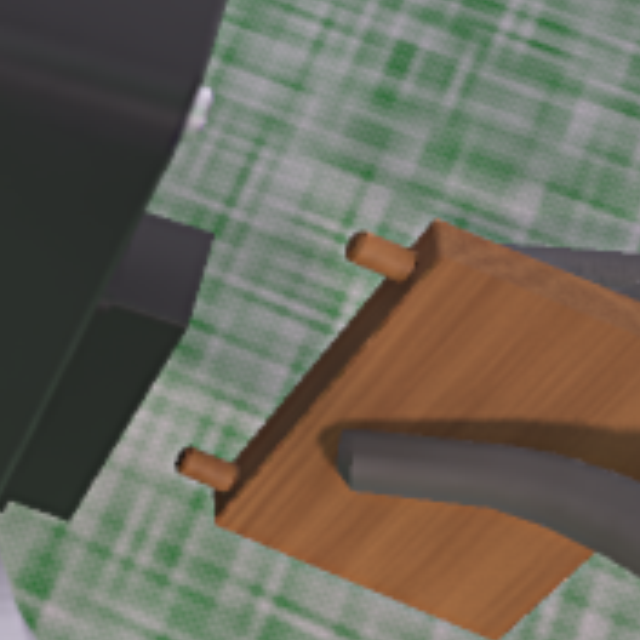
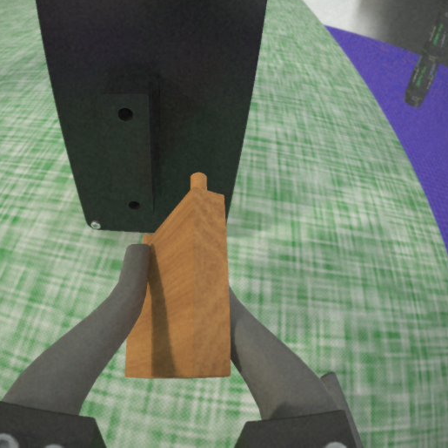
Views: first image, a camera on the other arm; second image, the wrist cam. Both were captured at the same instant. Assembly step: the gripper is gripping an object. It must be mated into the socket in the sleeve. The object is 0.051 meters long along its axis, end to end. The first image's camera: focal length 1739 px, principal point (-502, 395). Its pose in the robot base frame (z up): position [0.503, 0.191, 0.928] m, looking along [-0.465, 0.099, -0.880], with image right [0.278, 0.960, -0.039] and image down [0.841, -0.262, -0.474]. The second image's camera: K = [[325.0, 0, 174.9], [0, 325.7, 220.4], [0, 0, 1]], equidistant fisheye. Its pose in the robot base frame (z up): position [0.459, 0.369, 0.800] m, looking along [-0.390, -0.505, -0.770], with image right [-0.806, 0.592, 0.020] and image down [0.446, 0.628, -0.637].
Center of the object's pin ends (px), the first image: (261, 357)
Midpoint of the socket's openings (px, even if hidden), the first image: (135, 390)
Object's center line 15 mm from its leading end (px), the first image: (366, 400)
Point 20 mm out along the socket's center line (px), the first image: (292, 442)
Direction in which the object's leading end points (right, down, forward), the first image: [-0.92, -0.39, 0.03]
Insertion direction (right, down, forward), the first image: [-0.92, -0.33, 0.22]
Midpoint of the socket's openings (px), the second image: (130, 165)
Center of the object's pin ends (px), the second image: (170, 210)
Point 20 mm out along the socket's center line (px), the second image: (120, 209)
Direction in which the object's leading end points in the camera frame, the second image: [0.02, -0.88, 0.48]
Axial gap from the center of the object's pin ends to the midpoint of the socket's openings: 15 mm
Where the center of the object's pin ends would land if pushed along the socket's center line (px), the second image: (172, 178)
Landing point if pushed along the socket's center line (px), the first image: (150, 321)
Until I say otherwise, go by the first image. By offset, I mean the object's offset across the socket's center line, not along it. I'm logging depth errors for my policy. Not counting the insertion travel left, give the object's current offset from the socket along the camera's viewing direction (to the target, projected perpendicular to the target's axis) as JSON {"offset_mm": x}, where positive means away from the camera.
{"offset_mm": 12}
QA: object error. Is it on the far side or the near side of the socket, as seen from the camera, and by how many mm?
Far side, 12 mm
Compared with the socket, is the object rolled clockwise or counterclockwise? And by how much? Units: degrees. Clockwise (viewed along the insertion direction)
Clockwise, 22 deg
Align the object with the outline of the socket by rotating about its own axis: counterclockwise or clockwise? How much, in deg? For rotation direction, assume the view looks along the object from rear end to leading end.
Counterclockwise, 22 deg
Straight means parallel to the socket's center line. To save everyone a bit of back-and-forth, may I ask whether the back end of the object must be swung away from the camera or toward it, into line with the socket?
Toward
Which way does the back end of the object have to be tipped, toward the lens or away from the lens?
Toward the lens
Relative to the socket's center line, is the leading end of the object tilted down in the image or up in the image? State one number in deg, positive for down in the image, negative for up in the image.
-4
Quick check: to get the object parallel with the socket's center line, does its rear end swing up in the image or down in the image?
Up
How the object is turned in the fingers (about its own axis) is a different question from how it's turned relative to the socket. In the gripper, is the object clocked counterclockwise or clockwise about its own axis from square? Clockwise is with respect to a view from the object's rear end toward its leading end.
Clockwise
